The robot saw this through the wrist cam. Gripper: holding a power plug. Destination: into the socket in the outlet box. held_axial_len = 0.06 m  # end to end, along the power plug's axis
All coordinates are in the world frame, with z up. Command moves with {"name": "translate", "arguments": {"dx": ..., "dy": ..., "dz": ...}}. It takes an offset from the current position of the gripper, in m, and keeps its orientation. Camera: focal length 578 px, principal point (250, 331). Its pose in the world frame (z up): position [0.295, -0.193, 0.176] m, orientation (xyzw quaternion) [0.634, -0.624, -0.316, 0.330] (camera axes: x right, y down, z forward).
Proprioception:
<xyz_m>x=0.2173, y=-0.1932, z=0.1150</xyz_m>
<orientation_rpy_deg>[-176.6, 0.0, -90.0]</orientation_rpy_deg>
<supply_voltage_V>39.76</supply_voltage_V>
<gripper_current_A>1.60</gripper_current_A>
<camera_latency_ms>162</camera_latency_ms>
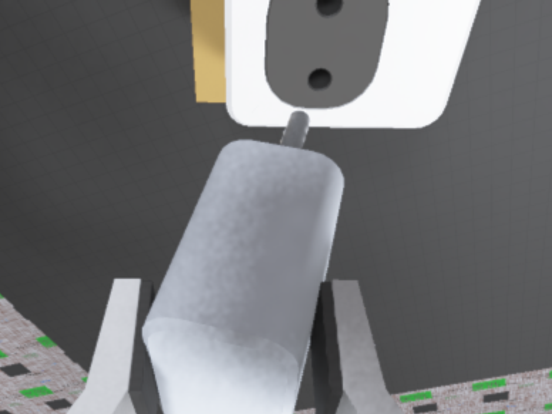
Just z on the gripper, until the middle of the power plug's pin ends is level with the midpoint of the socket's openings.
{"name": "translate", "arguments": {"dx": 0.0000, "dy": 0.0000, "dz": -0.0389}}

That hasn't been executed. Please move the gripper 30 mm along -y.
{"name": "translate", "arguments": {"dx": 0.0000, "dy": -0.0300, "dz": 0.0000}}
